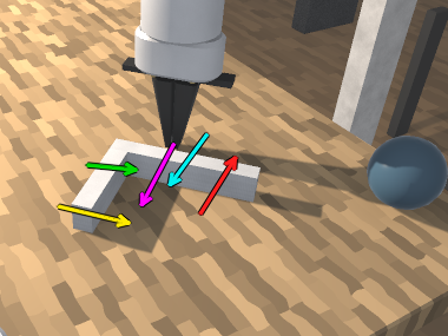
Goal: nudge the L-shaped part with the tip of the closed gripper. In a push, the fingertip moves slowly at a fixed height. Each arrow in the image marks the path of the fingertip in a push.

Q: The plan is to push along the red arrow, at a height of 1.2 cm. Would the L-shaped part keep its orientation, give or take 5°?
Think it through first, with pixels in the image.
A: The push goes from (200, 213) to (235, 158).
In the image, it goes mostly up.
The center of mass is at (152, 176).
The push's line passes right of the center of mass.
Pushing up, right of the center of mass, turns it counterclockwise.
Answer: No
